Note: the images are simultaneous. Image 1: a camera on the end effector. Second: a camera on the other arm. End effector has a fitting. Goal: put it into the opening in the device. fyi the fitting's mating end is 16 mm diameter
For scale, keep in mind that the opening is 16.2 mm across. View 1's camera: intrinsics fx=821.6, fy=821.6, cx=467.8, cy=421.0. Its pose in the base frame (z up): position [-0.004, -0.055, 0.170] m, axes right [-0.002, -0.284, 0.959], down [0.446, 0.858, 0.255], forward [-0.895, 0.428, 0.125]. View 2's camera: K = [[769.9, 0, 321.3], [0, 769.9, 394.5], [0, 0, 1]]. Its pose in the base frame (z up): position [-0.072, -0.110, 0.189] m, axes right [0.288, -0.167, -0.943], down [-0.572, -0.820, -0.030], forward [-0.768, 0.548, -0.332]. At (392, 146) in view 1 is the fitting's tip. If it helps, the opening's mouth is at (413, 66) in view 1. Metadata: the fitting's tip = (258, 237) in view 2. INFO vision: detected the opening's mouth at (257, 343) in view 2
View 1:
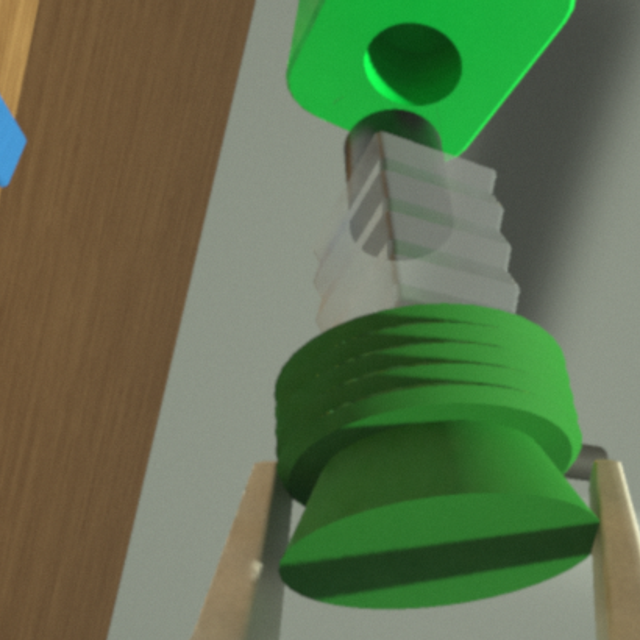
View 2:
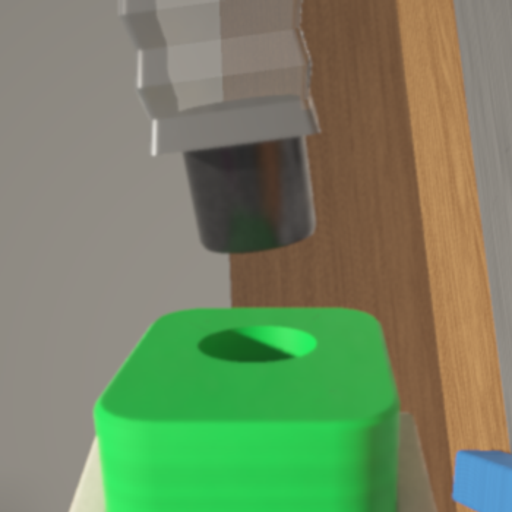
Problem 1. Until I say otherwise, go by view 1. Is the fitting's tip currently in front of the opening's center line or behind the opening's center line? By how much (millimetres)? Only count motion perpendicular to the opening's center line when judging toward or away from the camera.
Behind, 5 mm

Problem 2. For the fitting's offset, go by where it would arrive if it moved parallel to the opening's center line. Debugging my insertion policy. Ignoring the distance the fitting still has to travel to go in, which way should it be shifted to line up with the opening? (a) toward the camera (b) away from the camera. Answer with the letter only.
a

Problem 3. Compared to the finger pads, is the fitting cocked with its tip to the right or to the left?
Left

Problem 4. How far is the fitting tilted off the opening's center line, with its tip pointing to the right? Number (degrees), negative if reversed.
-8.3

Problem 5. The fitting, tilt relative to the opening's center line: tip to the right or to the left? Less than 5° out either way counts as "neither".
Left

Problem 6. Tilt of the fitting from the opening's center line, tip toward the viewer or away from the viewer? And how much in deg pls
Away, 1.4°

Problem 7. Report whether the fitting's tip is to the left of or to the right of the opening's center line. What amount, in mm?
Left, 2 mm

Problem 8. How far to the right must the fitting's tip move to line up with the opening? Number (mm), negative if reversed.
2
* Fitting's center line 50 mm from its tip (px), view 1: (425, 412)
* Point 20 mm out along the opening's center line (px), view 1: (407, 154)
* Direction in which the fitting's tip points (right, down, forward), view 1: [-0.13, -0.87, 0.47]
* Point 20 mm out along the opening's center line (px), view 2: (252, 193)
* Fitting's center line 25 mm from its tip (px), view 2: (226, 37)
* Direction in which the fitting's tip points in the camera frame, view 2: [0.12, 0.89, 0.44]
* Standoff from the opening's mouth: 13 mm
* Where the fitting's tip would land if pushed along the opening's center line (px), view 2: (261, 331)
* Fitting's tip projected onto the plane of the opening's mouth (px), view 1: (397, 89)

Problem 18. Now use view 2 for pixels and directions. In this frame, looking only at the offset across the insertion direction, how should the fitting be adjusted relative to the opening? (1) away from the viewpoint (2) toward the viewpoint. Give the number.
2

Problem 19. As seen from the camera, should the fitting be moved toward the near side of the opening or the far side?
near
